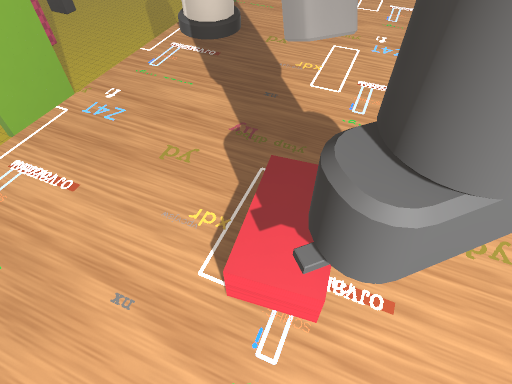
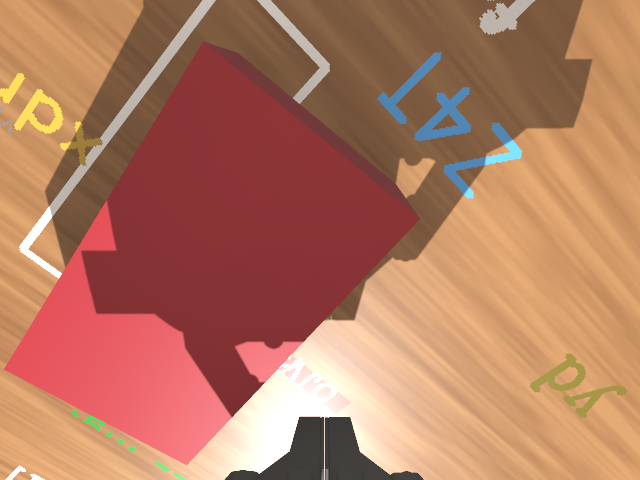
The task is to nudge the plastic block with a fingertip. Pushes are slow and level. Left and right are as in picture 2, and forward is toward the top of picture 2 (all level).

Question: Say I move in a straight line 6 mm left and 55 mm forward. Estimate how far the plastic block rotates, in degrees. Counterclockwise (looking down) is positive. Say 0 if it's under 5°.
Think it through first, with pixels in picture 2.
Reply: The push goes from [324, 427] to [302, 270].
In picture 2, it goes mostly up.
The center of mass is at [210, 271]. Projected to the push's height, it's at [203, 283].
The push's line passes right of the center of mass.
Pushing up, right of the center of mass, turns it counterclockwise.
Answer: 22
